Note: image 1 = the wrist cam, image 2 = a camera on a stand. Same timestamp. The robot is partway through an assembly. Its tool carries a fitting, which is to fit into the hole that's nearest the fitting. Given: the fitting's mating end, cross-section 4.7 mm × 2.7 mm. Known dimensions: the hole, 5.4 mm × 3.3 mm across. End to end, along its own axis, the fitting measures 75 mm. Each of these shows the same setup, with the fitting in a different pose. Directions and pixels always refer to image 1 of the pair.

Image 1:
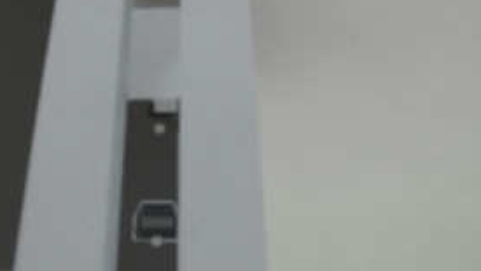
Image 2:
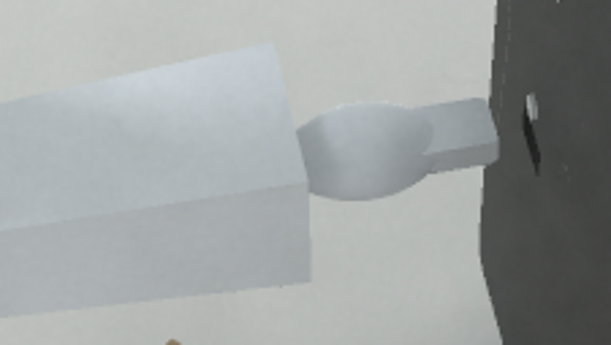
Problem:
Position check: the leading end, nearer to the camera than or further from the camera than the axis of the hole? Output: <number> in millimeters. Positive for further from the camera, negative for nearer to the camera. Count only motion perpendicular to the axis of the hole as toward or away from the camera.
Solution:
-1
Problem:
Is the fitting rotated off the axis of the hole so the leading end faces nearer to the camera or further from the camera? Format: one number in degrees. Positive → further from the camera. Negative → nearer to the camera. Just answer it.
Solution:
0
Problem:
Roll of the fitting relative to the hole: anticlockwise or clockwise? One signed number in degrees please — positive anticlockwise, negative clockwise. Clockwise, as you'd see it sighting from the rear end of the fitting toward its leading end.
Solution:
3
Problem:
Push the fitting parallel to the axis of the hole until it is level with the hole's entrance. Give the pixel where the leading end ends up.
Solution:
(166, 112)
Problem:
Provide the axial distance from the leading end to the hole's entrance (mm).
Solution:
3 mm

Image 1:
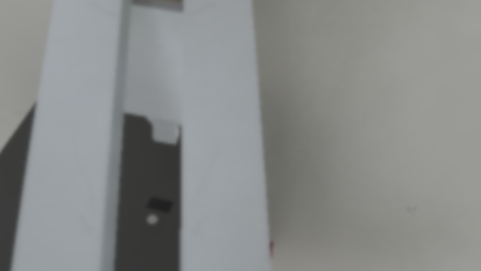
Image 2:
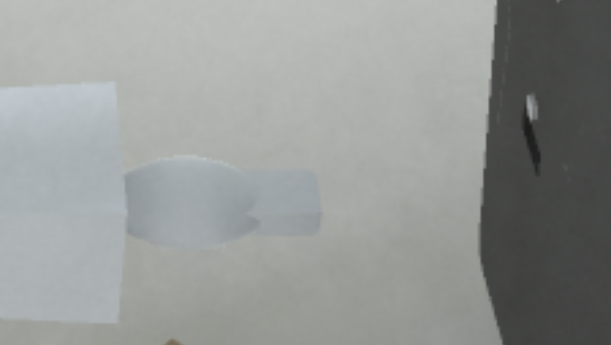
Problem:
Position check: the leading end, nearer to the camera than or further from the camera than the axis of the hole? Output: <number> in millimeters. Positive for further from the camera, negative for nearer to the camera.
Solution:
4
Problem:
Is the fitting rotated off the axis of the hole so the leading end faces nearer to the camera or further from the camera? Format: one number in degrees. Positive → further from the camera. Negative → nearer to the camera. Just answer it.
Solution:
10
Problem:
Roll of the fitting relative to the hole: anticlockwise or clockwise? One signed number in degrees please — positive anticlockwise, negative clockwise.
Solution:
7
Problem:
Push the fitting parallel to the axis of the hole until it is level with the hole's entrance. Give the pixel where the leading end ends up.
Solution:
(172, 189)
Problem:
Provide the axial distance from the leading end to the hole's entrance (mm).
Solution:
17 mm

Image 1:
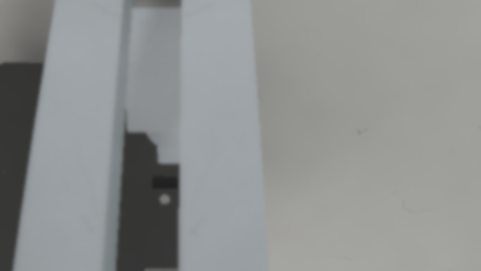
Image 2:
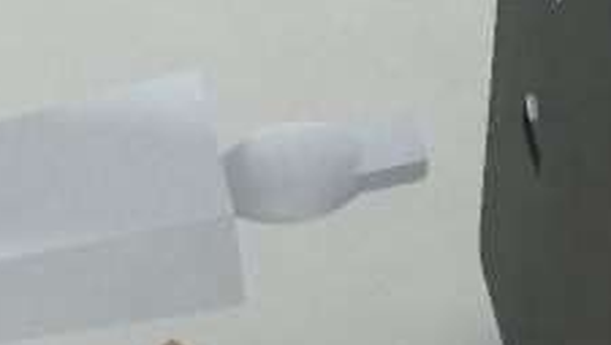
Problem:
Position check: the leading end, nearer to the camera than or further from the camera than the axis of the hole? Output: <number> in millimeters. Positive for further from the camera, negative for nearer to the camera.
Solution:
0
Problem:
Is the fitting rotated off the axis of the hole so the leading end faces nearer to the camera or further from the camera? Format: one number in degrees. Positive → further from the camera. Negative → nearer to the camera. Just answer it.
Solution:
-2
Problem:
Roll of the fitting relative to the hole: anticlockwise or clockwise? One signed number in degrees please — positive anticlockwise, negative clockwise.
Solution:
0
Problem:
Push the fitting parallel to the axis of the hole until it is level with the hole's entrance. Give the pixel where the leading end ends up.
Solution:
(171, 182)
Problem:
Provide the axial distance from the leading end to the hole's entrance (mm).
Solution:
9 mm

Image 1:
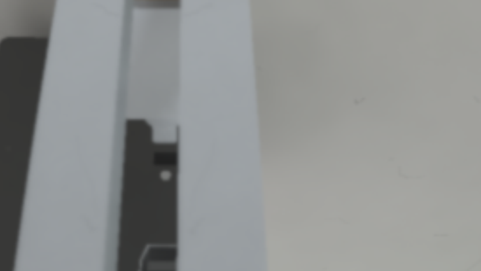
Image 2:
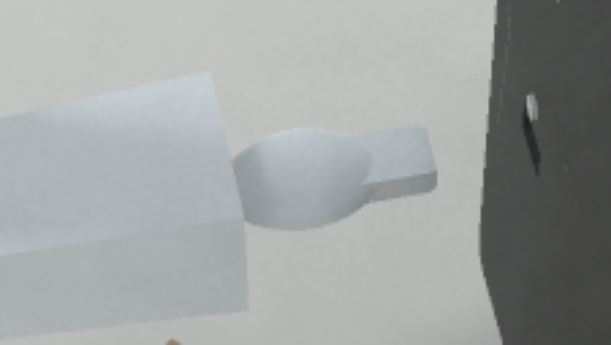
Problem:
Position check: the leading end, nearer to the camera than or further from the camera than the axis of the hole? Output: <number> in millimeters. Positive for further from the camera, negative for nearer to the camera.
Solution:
0
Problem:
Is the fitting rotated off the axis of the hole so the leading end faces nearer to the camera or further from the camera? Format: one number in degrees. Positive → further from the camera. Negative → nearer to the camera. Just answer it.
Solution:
0
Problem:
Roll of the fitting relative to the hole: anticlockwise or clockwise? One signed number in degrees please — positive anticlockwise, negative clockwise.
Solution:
0
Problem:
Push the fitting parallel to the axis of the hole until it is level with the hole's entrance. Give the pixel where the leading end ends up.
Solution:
(166, 158)
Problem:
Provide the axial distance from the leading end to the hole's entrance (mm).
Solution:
8 mm

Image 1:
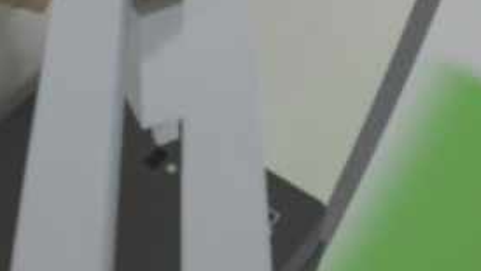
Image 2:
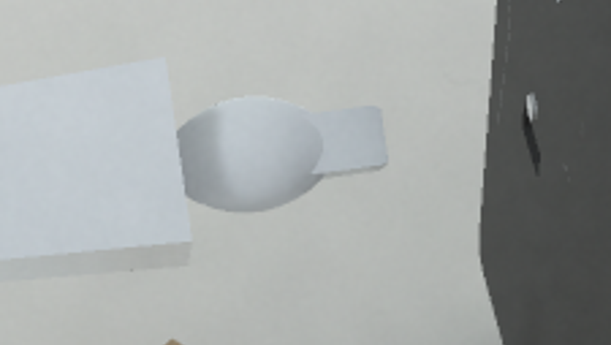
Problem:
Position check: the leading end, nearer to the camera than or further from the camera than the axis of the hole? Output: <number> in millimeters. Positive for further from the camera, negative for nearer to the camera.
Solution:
-2
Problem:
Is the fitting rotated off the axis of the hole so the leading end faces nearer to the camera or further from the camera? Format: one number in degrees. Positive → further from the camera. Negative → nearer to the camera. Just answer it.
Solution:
-1
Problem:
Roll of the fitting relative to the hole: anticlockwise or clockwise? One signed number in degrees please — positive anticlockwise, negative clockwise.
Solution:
-26
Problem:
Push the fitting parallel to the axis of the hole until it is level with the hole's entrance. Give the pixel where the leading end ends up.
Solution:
(168, 166)
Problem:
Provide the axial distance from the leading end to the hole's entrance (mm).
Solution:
12 mm
